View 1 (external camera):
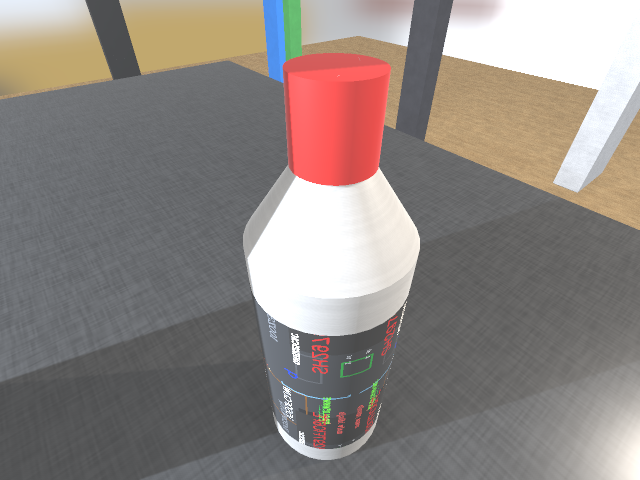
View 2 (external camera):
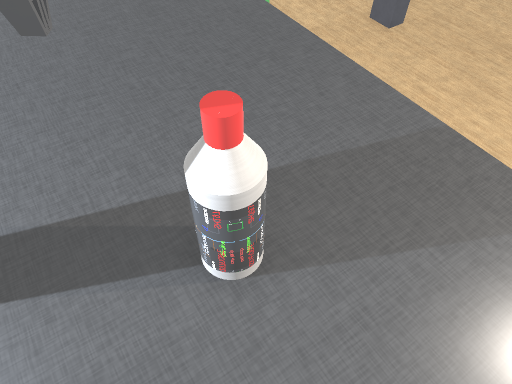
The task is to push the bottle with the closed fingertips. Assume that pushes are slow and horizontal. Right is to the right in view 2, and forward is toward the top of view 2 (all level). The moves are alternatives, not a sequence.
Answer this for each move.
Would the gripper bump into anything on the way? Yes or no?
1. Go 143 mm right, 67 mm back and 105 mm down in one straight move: Yes
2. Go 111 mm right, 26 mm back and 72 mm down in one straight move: Yes
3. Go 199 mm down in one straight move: No
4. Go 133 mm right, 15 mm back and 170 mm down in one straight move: Yes
